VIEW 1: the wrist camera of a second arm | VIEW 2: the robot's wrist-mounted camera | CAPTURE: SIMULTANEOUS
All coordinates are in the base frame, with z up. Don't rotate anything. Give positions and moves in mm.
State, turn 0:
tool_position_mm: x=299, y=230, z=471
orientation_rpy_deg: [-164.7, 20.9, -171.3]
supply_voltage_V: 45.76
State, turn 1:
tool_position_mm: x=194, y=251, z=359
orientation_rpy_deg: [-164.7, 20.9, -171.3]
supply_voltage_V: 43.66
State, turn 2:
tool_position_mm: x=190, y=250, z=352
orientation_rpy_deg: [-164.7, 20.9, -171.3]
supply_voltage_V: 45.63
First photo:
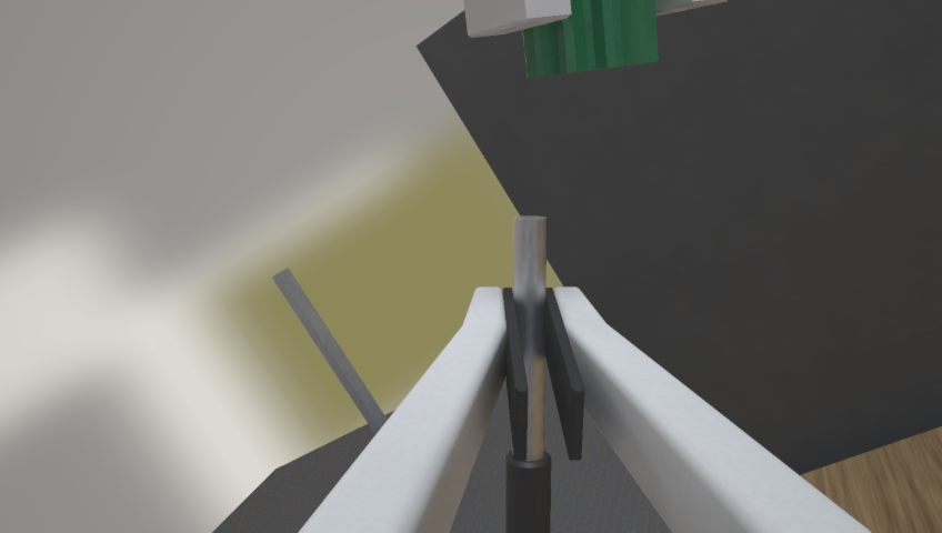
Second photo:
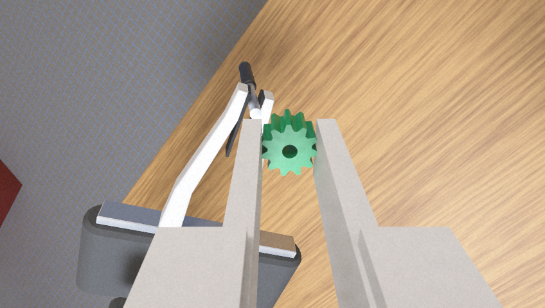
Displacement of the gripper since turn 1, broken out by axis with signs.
x=-4, y=-1, z=-7

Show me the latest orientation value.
[-164.7, 20.9, -171.3]
